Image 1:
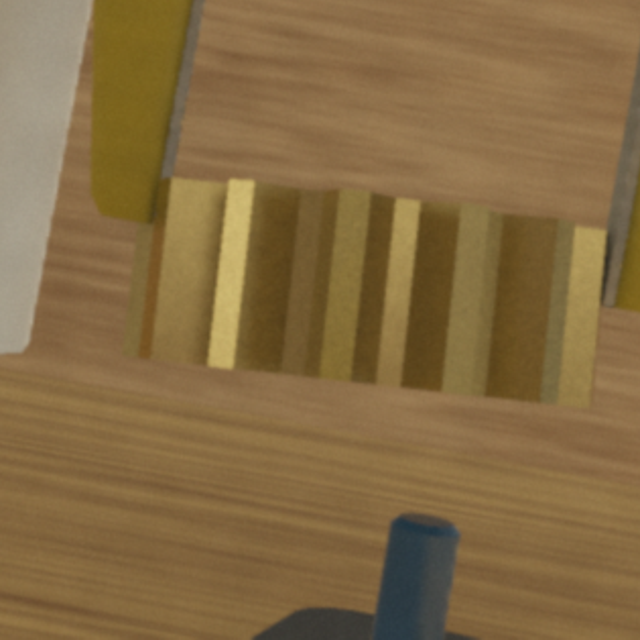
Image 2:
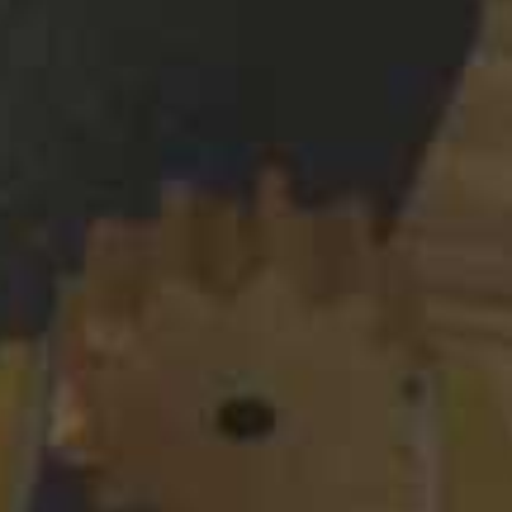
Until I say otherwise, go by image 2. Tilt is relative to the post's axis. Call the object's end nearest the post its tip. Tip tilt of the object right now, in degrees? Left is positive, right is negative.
+3°

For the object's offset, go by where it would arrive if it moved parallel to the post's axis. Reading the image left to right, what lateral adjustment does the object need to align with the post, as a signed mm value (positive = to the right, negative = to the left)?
-8 mm

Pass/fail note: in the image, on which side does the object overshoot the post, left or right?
Right

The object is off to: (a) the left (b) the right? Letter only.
b

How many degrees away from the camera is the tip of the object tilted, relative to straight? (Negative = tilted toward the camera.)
-8°

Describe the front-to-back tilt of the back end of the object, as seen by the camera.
Leaning away from the camera

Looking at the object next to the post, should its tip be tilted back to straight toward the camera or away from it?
Its tip should be tilted back away from the camera.
